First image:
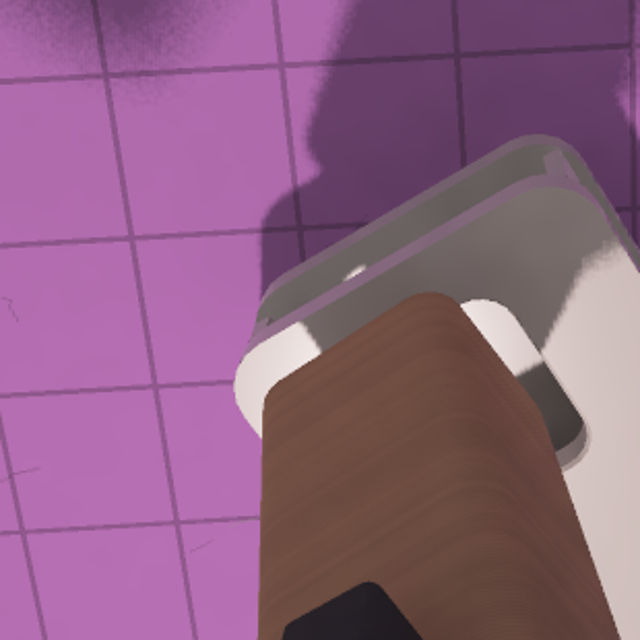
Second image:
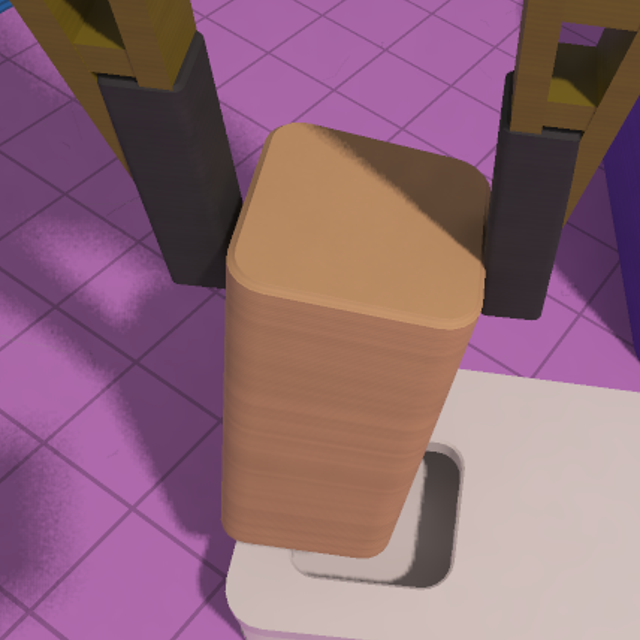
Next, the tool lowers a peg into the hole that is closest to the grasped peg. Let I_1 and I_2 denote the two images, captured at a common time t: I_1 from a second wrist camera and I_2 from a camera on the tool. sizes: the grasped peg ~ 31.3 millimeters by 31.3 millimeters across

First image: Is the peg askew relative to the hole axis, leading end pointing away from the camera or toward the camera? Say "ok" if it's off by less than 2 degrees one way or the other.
toward
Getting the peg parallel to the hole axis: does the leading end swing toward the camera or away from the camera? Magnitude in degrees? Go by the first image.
away, 4 degrees
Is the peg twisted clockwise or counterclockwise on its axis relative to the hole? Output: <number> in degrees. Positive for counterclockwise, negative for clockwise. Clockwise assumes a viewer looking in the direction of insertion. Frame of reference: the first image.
1
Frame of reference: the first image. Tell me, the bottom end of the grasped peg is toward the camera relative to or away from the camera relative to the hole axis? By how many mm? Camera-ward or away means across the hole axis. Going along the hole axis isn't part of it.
toward, 9.5 mm
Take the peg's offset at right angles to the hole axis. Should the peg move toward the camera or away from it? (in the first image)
away
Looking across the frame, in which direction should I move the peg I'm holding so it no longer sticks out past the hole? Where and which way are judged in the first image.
To the right.
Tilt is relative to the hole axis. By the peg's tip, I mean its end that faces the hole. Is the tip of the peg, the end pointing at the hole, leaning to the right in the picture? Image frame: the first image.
No
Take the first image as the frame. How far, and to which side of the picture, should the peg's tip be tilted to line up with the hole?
8° to the right
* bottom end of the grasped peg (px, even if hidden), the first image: x=405, y=412
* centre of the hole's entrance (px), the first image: x=458, y=419
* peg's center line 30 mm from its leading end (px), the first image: x=431, y=562
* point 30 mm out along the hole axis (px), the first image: x=460, y=543
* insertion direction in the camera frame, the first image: [-0.03, -0.31, 0.95]
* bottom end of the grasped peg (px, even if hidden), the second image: x=317, y=476
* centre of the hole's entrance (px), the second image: x=380, y=504
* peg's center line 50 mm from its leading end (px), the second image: x=349, y=324
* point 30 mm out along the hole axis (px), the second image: x=381, y=441
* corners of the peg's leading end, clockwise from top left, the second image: x=257, y=400, x=400, y=425, x=382, y=559, x=220, y=536
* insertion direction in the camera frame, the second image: [-0.15, 0.56, 0.82]
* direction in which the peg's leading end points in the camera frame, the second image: [-0.28, 0.60, 0.75]
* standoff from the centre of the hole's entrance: 13.6 mm
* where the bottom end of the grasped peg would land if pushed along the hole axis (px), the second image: x=320, y=503
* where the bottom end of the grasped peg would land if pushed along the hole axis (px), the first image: x=408, y=364
